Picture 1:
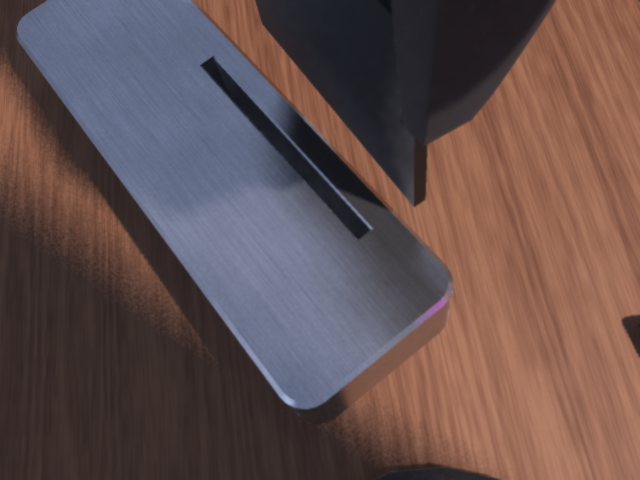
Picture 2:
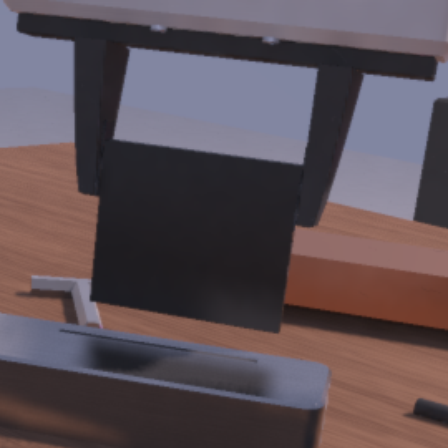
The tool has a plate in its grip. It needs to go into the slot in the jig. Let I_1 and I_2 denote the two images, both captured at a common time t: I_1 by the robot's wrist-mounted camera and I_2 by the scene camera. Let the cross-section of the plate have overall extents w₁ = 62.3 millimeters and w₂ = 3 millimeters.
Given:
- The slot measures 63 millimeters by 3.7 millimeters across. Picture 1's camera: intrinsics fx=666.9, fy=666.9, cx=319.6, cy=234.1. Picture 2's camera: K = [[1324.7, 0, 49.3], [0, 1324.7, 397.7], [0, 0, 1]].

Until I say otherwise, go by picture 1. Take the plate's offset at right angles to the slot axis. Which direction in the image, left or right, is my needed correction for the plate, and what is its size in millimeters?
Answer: Left, 14.9 mm
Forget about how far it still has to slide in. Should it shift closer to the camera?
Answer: Yes
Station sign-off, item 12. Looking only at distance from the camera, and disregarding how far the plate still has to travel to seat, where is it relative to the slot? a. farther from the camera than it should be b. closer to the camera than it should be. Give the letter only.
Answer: a
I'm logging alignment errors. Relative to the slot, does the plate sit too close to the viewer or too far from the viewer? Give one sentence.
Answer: It sits too far from the viewer.
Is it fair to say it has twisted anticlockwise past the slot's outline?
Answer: No
